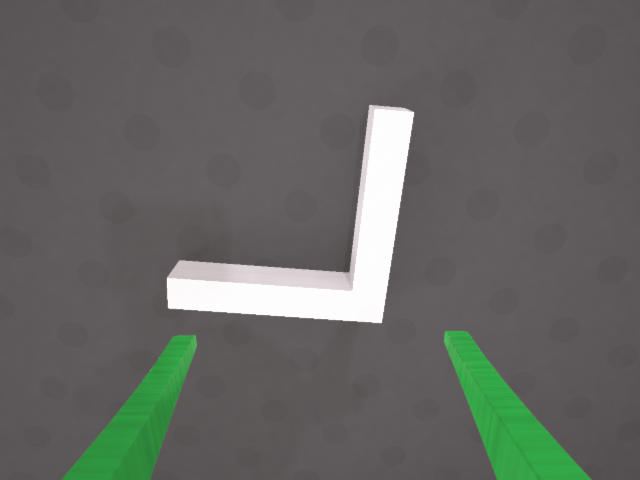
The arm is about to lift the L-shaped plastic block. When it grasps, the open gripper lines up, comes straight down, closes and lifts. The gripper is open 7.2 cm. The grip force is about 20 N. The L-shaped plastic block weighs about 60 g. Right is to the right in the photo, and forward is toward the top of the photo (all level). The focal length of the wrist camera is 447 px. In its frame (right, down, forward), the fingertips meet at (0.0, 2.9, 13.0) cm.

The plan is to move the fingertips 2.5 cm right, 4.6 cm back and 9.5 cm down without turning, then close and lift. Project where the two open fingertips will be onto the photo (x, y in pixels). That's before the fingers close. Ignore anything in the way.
(297, 311) and (434, 309)

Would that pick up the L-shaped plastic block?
No

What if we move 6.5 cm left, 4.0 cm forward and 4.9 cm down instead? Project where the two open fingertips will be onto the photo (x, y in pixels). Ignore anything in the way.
(37, 169) and (237, 166)

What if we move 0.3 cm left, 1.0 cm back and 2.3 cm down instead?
(205, 328) and (413, 325)

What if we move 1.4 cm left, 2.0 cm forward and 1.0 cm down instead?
(148, 263) and (393, 259)
